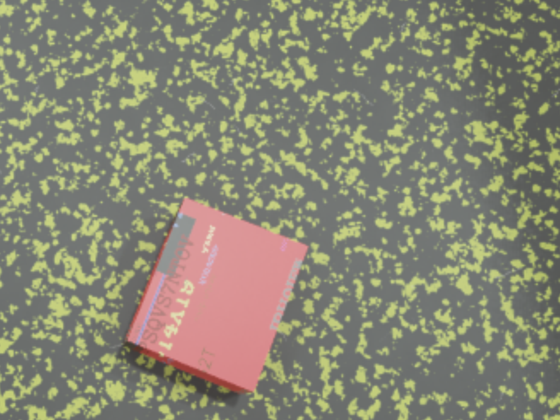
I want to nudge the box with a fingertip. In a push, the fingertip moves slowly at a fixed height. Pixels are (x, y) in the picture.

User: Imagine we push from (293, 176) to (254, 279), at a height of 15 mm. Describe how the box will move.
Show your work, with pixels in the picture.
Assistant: In the picture, it goes mostly down.
The center of mass is at (213, 297).
The push's line passes right of the center of mass.
Pushing down, right of the center of mass, turns it clockwise.
Answer: It slides, and turns clockwise by about 25° (seen from above).
